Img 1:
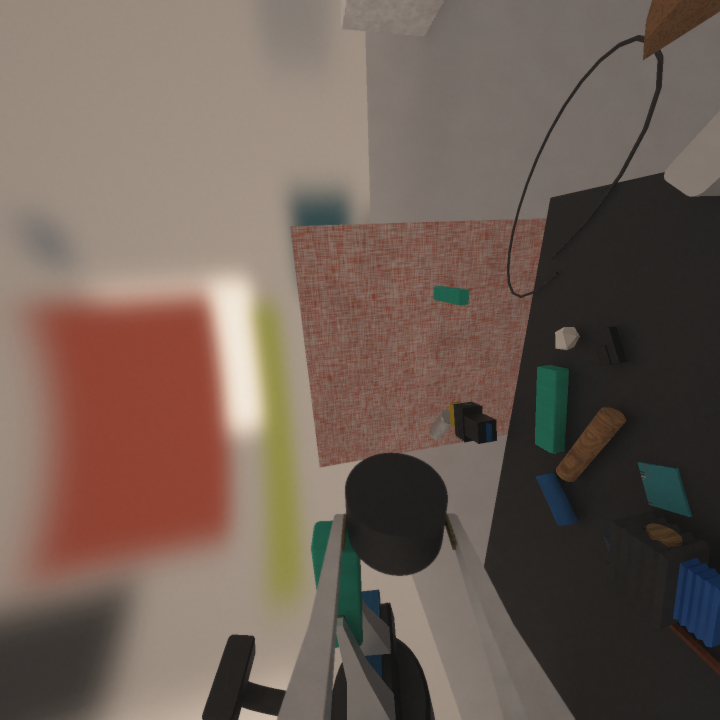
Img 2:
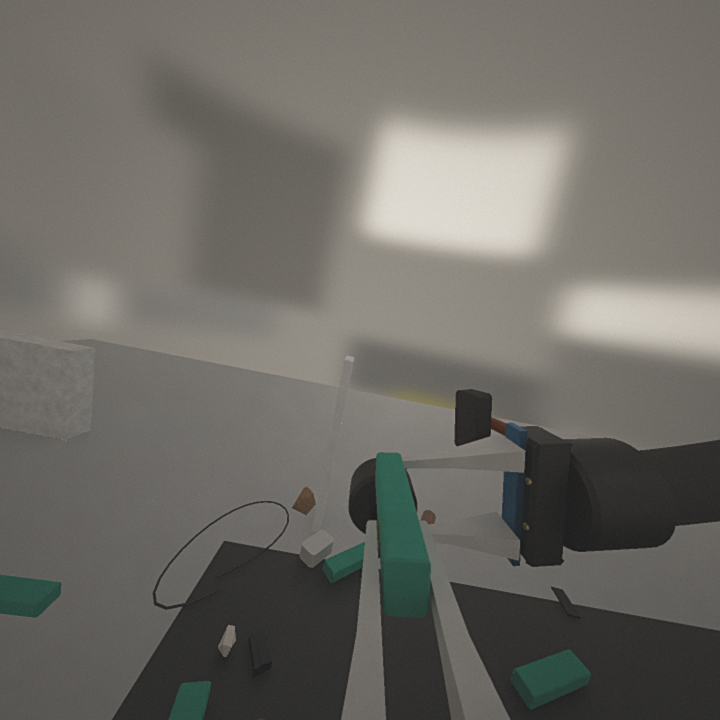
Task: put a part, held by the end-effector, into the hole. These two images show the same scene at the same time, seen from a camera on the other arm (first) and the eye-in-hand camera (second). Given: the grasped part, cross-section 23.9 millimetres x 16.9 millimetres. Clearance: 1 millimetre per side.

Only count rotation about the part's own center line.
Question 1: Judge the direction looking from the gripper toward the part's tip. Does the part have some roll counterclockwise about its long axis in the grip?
No
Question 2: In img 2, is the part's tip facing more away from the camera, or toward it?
Away
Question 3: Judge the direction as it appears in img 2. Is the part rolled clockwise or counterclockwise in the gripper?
Clockwise
